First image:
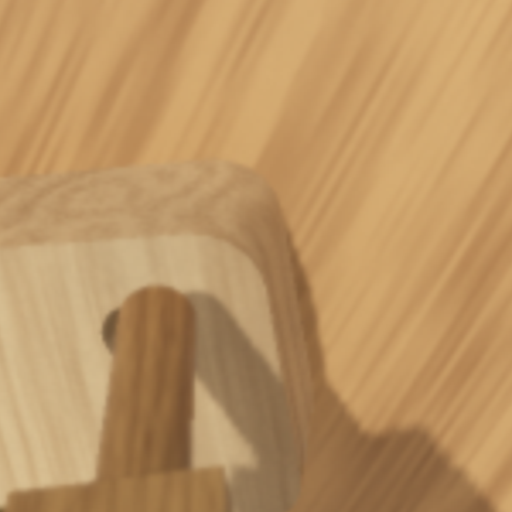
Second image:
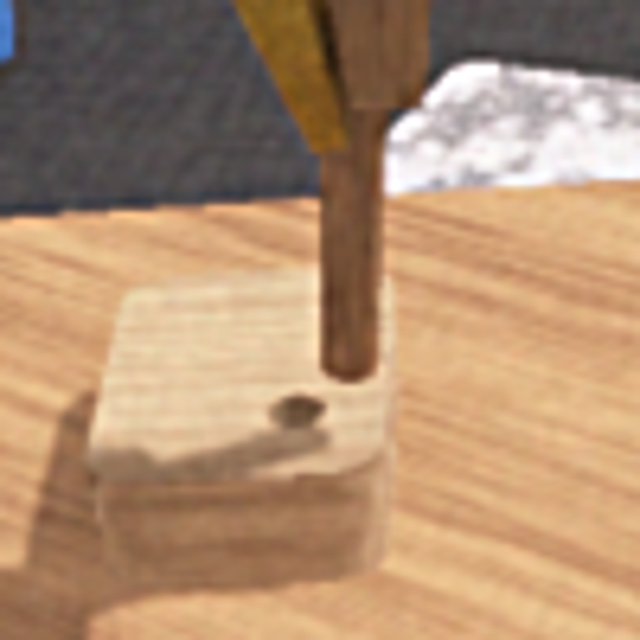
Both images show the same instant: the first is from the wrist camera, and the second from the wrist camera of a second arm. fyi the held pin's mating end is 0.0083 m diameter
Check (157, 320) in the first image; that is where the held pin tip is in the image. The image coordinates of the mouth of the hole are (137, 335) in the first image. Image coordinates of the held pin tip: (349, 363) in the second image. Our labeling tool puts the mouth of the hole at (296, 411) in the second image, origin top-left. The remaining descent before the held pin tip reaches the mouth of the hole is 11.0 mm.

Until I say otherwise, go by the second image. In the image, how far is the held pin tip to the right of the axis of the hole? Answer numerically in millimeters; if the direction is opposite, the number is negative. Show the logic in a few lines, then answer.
Tip at (349, 363), hole at (296, 411)
Gap along the axis ≈ 11.0 mm
Pushed straight in, it lands at (355, 431)
Its miss has a component of 56.7 px to the right
Scale that way ≈ 7.06 px/mm
Offset = 56.7 / 7.06 = 8.0 mm
Answer: +8.0
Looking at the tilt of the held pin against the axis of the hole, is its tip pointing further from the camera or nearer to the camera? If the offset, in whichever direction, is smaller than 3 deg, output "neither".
Further
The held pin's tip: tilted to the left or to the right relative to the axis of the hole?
Left
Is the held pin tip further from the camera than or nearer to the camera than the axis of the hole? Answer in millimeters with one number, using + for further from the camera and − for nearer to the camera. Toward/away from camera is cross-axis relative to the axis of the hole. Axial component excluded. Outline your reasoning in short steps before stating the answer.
The second image: tip at (349, 363), hole at (296, 411)
The first image: tip at (157, 320), hole at (137, 335)
Let g be the gap along the axis, d the offset away from the second image's camera, and s the offset to the right in the second image
s ≈ 8.0 mm
In the second image it looks 5.5 mm out along the axis: 0.84 g + 0.54 d - 0.01 s = 5.5
In the first image it looks 1.4 mm across the axis (right is positive): -0.84 d - 0.54 s = 1.4
Solving: g = 11.0 mm, d = -6.8 mm
Answer: -6.8
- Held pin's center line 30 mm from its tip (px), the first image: (144, 468)
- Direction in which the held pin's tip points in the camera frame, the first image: [-0.01, -0.22, 0.98]
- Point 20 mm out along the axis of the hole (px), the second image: (281, 284)
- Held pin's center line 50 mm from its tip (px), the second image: (356, 24)
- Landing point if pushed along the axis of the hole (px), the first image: (173, 267)
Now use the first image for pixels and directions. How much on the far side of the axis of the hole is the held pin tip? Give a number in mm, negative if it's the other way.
-10.4
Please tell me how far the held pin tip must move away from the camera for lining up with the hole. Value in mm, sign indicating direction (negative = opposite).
+10.4
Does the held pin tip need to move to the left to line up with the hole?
Yes
